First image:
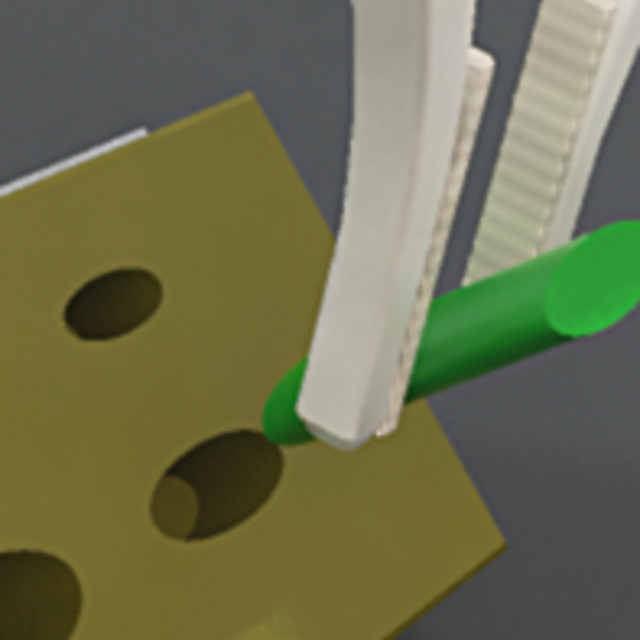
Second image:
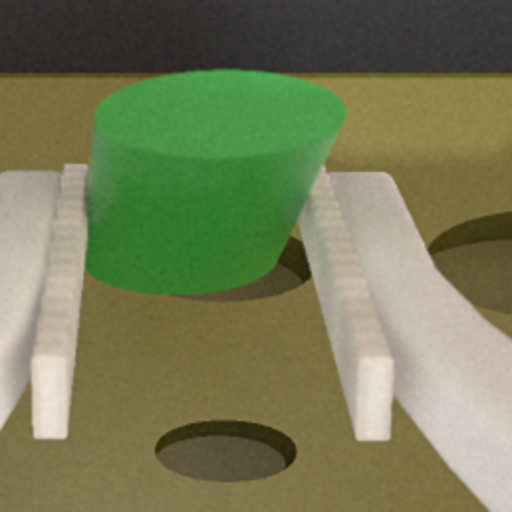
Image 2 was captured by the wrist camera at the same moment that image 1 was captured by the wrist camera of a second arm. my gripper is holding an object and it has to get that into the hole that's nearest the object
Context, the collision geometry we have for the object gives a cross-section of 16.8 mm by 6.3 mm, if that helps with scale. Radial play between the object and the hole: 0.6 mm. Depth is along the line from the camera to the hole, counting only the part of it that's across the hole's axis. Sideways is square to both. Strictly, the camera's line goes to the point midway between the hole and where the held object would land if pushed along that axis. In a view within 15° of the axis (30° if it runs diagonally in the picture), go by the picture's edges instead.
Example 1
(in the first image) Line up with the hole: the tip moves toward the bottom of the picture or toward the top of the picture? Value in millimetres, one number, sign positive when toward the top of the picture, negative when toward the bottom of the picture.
-2.7

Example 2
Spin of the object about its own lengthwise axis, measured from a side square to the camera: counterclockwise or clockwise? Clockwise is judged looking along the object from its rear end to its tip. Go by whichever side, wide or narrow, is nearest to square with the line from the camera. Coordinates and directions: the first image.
counterclockwise

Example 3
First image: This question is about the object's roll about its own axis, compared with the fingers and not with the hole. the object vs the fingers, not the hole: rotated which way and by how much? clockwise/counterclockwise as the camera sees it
counterclockwise, 4°

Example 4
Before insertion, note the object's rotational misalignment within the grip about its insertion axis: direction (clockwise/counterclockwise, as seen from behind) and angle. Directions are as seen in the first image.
Counterclockwise, 4°

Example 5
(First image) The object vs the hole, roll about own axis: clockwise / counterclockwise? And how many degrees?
3° counterclockwise

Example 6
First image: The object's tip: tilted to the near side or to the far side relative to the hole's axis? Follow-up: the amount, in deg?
4° to the far side

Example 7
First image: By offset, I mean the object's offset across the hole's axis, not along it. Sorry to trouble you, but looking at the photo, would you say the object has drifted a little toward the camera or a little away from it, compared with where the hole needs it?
away

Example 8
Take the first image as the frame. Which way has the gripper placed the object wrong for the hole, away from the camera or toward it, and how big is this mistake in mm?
Away from the camera, 3.9 mm.
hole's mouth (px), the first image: [219, 484]
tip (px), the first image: [324, 390]
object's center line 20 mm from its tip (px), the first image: [503, 318]
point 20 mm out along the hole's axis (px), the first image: [387, 396]
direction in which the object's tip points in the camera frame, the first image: [-0.73, 0.21, 0.64]
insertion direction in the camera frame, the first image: [-0.73, 0.30, 0.61]
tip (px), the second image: [180, 258]
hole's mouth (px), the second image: [220, 262]
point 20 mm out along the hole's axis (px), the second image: [233, 201]
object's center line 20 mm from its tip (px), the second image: [205, 171]
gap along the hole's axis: 11.4 mm
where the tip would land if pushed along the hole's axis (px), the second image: [178, 288]
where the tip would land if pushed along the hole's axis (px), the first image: [231, 440]
